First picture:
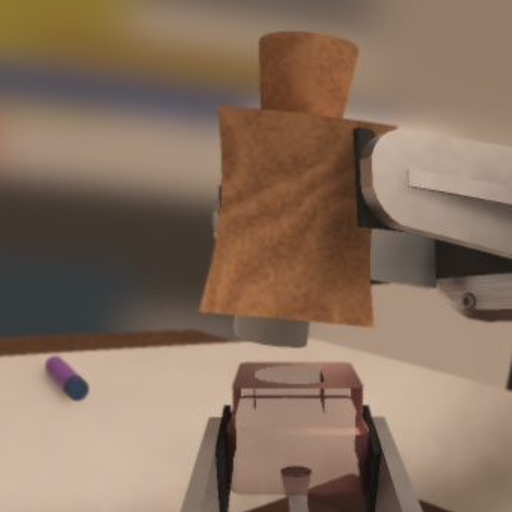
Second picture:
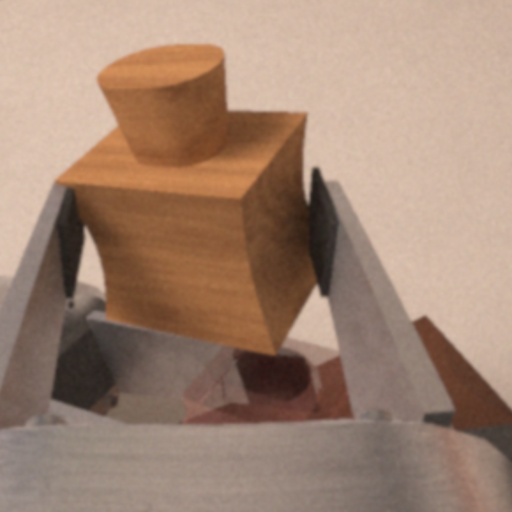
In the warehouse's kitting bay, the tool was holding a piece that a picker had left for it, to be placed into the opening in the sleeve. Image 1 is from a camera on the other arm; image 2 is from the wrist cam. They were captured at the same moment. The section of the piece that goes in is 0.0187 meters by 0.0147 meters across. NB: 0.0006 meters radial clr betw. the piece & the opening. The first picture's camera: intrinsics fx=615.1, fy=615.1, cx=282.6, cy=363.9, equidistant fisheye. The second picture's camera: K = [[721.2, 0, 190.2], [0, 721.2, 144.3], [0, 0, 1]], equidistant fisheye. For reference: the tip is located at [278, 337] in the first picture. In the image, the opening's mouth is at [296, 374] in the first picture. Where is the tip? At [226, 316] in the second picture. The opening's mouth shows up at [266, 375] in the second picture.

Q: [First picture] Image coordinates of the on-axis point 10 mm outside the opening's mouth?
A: [296, 331]

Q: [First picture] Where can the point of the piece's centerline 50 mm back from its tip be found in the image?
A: [302, 96]

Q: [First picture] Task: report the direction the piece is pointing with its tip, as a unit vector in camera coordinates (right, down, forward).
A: [-0.10, 0.96, 0.25]

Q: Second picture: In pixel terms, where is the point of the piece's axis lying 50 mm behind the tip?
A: [172, 115]

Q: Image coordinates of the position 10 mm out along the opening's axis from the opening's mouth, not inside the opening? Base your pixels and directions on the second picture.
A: [263, 341]

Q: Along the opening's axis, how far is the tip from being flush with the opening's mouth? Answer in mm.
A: 10.4 mm

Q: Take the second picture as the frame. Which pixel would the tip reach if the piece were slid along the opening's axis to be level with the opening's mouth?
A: [230, 351]

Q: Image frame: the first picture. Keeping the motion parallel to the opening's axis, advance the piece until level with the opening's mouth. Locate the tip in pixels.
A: [278, 385]

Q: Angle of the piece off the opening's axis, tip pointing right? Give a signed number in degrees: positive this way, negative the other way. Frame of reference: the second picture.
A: 6

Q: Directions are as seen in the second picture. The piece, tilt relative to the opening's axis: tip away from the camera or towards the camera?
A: Away

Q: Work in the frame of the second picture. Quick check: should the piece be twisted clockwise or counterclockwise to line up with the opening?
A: clockwise

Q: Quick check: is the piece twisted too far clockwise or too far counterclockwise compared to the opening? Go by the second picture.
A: counterclockwise

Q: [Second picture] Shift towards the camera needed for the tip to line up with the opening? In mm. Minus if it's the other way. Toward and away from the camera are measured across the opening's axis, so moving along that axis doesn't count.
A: 9.8

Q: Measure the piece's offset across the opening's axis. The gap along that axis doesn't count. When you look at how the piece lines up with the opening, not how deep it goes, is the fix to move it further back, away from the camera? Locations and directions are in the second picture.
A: No

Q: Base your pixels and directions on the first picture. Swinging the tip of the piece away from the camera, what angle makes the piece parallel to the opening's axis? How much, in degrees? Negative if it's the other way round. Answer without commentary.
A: -3

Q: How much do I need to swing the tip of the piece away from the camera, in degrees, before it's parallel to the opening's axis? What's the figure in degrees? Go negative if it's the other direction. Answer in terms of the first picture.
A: -3
